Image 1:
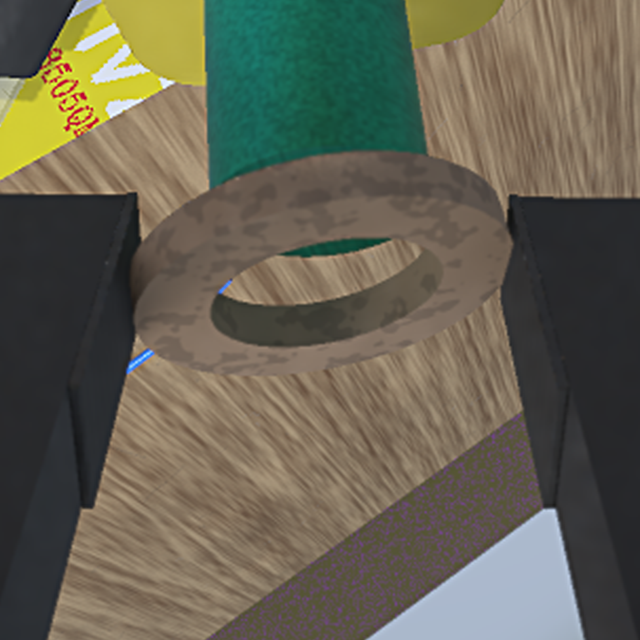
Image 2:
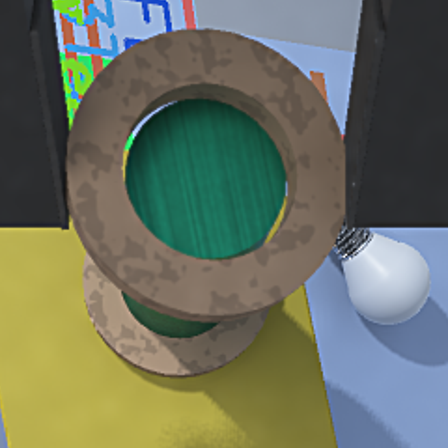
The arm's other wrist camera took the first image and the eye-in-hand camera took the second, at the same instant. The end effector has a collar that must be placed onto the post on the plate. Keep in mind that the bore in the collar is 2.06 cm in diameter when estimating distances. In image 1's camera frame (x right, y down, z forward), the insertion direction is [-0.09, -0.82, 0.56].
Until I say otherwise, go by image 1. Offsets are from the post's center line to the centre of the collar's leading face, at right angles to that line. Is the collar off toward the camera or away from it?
away
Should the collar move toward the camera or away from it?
toward
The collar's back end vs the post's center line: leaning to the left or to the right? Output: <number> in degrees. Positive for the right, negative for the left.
6
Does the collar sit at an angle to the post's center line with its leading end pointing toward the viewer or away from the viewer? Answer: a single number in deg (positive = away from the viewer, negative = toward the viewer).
0
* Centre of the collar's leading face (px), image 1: [319, 252]
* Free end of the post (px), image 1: [322, 205]
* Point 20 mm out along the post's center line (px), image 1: [342, 424]
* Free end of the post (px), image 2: [206, 177]
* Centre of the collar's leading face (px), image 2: [204, 183]
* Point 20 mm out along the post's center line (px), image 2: [223, 114]
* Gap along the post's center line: 3.6 mm
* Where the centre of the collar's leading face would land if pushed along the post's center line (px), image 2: [201, 193]
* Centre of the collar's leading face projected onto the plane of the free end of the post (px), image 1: [316, 216]
